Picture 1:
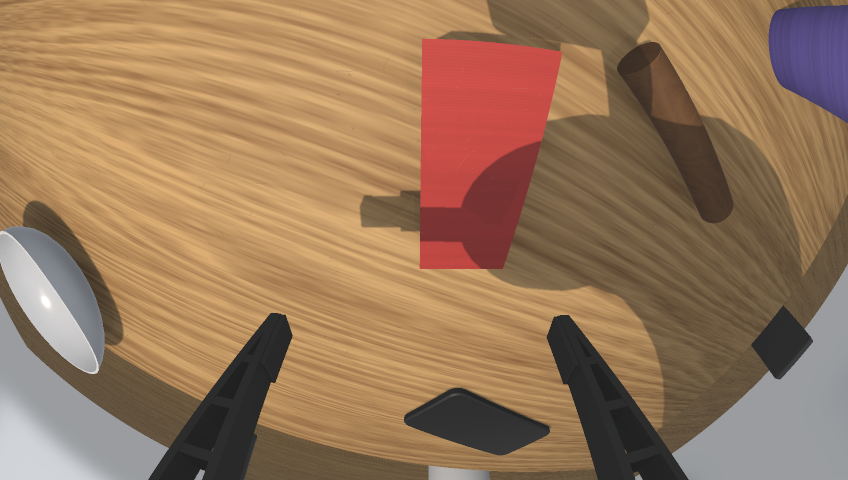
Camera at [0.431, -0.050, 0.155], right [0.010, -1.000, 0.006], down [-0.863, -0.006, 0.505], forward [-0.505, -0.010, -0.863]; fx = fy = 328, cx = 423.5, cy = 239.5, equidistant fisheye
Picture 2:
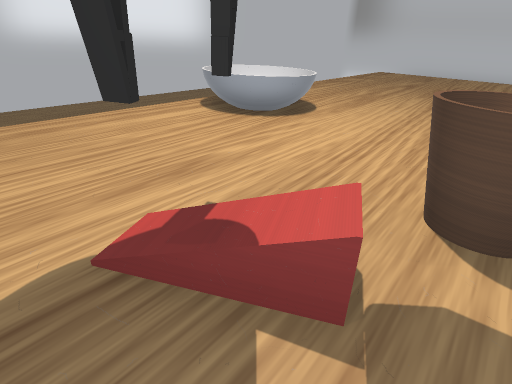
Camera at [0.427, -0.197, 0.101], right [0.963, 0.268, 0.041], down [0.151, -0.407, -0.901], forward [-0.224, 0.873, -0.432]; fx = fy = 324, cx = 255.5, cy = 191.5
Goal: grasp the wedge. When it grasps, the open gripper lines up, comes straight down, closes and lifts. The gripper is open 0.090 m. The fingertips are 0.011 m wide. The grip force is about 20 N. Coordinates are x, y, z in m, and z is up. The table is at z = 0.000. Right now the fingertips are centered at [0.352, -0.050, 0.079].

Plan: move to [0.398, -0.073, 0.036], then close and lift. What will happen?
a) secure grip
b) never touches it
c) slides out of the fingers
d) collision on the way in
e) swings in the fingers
b
